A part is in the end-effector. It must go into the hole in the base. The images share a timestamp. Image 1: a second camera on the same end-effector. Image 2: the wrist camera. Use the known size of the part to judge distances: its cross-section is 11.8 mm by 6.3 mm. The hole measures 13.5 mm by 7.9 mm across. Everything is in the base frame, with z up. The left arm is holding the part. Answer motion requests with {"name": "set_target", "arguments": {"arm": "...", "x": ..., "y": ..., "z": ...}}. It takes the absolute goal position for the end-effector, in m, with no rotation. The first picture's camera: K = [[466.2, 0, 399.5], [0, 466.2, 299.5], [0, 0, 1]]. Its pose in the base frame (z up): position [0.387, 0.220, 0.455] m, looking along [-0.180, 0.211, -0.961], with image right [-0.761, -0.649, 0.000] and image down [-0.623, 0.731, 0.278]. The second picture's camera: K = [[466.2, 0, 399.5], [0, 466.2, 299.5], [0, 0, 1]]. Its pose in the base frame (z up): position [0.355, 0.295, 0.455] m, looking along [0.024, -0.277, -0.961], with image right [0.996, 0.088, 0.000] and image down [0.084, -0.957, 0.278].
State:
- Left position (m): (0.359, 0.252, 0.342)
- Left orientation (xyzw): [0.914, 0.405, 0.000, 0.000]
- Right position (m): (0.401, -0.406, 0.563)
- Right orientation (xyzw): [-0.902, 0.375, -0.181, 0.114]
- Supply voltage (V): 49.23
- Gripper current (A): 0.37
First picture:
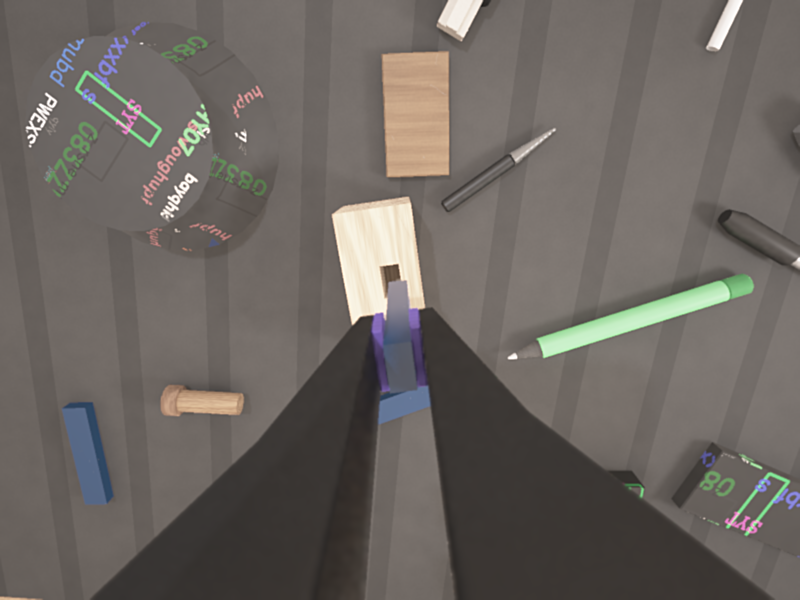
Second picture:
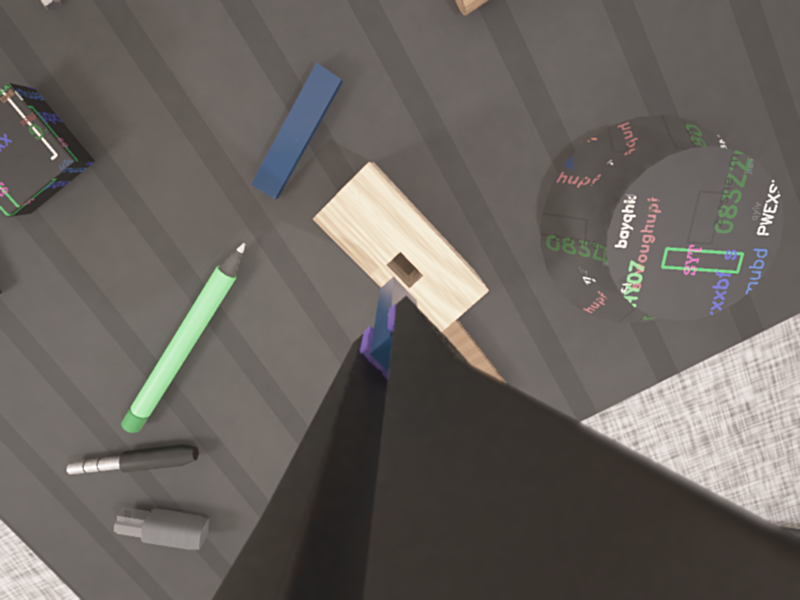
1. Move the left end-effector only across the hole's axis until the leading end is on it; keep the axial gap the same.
{"name": "set_target", "arguments": {"arm": "left", "x": 0.361, "y": 0.255, "z": 0.342}}
